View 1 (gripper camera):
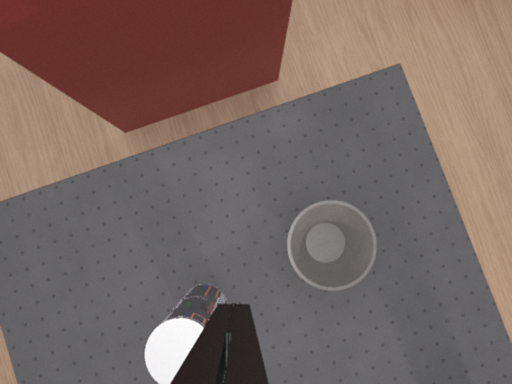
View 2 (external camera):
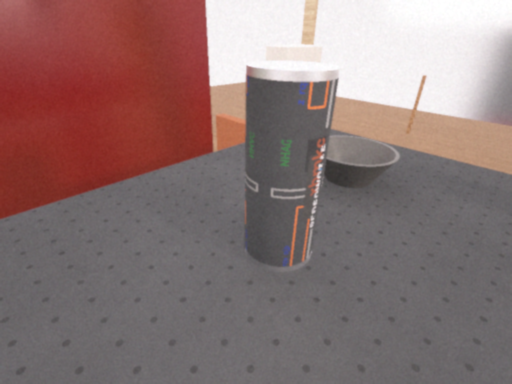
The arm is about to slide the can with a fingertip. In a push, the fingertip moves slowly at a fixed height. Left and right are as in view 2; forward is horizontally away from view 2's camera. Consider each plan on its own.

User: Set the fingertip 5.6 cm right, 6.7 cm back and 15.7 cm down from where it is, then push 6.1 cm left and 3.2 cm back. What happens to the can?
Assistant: It starts to tip over.

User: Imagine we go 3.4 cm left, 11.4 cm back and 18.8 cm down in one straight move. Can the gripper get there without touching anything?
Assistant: No

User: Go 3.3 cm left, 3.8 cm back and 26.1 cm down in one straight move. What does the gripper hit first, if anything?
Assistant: The can
